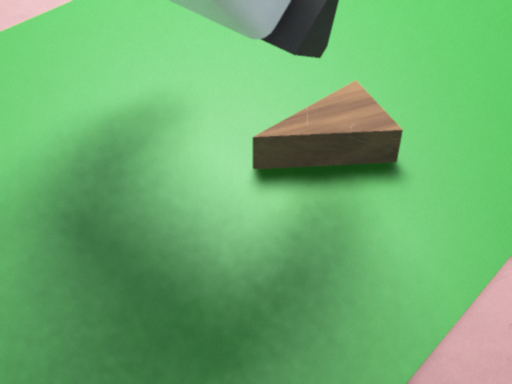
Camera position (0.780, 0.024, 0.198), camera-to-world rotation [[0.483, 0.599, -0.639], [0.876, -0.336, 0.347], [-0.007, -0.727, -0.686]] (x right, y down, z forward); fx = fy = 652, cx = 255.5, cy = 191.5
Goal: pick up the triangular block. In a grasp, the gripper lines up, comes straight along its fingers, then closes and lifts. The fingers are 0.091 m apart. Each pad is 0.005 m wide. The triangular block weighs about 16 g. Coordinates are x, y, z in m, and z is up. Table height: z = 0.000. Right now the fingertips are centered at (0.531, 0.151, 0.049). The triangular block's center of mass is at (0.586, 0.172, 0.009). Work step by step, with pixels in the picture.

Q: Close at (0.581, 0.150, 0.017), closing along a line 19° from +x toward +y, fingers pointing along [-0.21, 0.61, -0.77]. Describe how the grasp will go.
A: Open fingertips: (220, 89) and (374, 171)
Their height above the table: 0.017 m
Way in: clear.
The fingers overlap it by 0.005 m from their tips.
Width at the pads: 0.017 m
Once gripped, the pads press on it about 20° from head-on.
Weight: about 16 g
Center of mass: (336, 130)
The pads can hold that.
Answer: It's held firmly, and lifts cleanly.
